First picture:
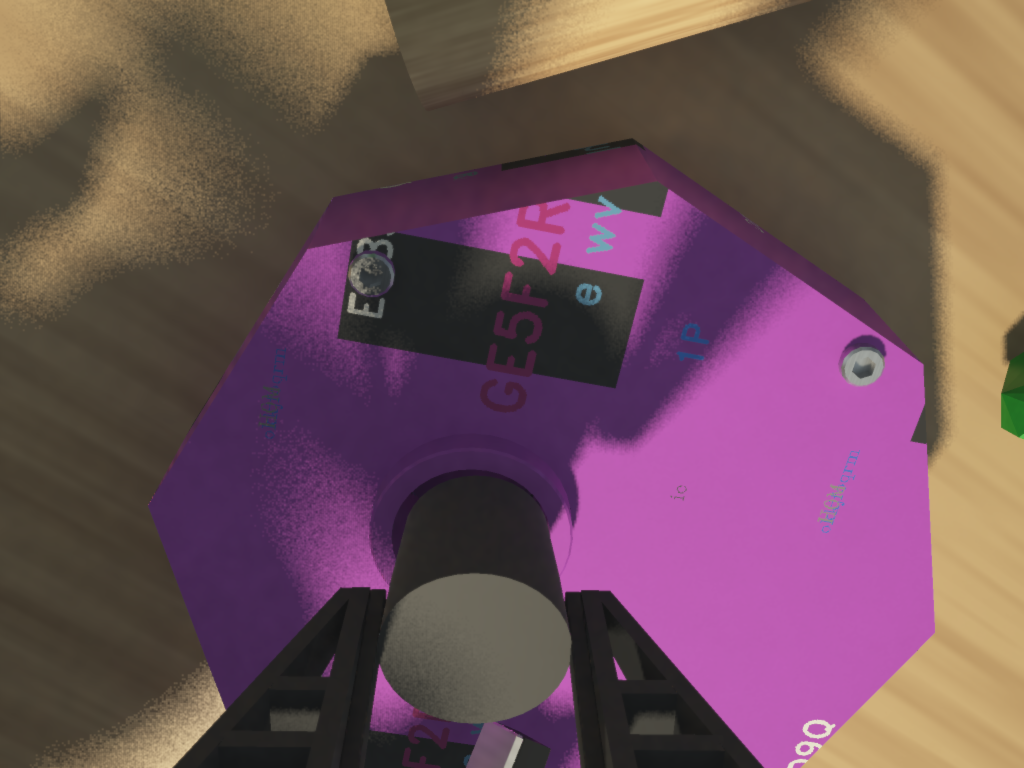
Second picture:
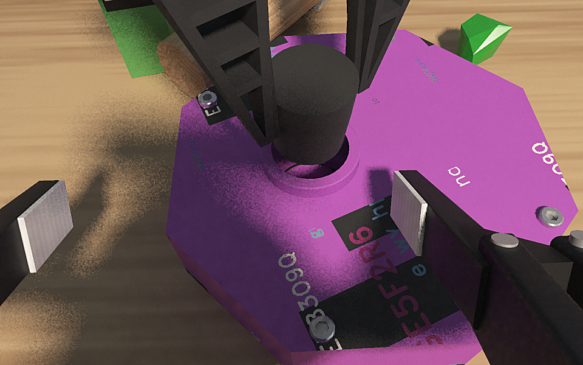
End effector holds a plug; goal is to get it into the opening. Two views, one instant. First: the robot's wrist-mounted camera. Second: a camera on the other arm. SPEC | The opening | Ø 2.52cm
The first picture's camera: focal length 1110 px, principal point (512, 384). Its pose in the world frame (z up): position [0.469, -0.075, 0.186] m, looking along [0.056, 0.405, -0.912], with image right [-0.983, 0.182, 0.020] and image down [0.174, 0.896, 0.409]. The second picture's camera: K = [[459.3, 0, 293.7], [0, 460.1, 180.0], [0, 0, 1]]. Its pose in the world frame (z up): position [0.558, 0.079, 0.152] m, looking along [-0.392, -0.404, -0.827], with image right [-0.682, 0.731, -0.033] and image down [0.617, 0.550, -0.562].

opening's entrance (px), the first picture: (471, 539)
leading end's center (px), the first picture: (476, 536)
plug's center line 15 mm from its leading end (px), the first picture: (475, 597)
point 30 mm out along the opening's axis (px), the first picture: (468, 659)
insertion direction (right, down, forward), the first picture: [-0.02, -0.41, 0.91]
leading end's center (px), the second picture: (308, 135)
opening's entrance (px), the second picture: (310, 146)
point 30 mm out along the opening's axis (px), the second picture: (309, 77)
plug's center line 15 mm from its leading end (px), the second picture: (309, 105)
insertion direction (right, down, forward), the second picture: [0.03, 0.56, 0.83]
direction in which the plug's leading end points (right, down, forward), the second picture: [-0.01, 0.52, 0.86]
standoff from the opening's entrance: 3 mm
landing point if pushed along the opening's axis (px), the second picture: (308, 141)
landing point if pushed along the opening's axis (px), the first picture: (476, 527)
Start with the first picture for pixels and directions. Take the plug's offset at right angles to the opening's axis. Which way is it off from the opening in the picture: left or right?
Right
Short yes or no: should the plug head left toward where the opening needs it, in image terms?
Yes
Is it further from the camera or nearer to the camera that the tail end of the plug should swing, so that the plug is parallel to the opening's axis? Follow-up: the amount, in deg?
4 degrees nearer
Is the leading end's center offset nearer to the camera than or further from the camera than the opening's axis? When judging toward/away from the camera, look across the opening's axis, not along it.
nearer
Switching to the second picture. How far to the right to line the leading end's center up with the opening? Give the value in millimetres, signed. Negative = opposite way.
1
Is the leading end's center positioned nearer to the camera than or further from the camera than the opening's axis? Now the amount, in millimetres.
2 mm further
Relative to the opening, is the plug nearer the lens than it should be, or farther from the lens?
Farther
